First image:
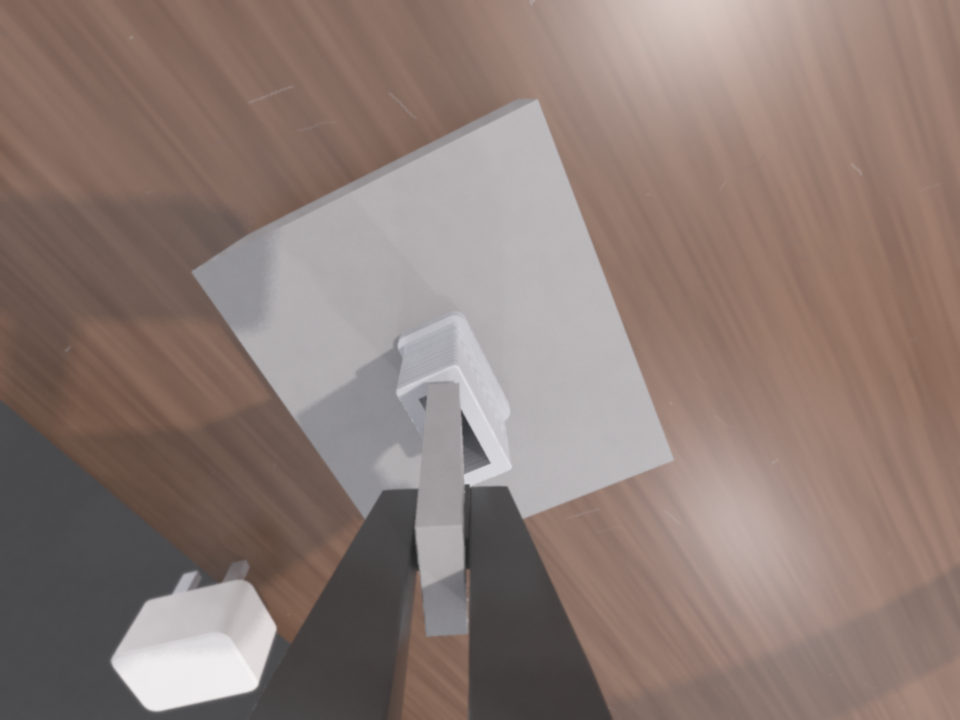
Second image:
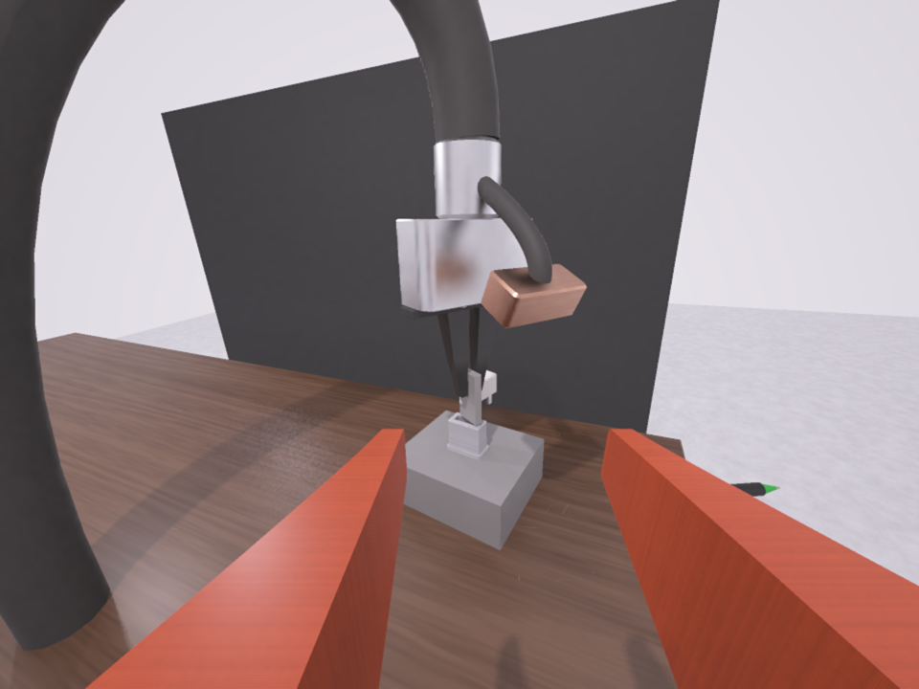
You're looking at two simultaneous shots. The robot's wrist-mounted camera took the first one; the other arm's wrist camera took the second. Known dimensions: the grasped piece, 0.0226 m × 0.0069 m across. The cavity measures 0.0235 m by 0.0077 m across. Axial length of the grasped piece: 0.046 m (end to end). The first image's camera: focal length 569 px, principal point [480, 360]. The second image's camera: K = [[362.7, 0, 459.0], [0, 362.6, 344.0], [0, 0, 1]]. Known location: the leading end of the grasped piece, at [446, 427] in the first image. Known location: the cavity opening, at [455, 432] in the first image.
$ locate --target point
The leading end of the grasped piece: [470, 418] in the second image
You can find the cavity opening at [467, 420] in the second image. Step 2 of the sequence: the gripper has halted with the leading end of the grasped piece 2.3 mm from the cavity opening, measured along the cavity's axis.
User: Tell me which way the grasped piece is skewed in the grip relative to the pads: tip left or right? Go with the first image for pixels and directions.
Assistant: Left
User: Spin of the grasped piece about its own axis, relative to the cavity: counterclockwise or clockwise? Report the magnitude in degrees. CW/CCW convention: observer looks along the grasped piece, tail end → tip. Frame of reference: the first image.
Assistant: 23 degrees clockwise
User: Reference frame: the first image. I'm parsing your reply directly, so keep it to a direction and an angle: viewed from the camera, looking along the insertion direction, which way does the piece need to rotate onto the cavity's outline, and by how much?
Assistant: counterclockwise 23°
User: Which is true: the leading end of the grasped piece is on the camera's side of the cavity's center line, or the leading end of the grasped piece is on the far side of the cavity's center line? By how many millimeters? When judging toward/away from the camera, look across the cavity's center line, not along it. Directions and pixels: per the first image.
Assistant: 3 mm to the camera's side
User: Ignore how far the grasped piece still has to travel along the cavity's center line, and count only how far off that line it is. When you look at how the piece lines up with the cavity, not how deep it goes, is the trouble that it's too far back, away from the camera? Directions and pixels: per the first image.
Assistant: No
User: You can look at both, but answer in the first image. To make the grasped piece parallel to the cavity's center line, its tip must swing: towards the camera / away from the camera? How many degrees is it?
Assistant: 0 degrees
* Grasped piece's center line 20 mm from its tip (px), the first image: [445, 480]
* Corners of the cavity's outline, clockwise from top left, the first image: [418, 399], [448, 385], [491, 463], [462, 475]
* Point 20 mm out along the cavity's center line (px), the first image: [456, 484]
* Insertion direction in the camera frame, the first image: [-0.04, -0.42, 0.91]
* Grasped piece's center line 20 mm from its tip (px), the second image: [470, 398]
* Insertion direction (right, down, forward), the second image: [0.03, 0.94, 0.35]
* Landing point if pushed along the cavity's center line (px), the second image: [470, 421]
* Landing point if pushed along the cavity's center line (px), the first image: [446, 421]
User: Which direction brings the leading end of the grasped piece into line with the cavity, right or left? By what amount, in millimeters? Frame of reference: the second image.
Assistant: 3 mm left
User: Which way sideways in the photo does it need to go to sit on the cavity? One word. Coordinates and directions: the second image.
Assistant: left
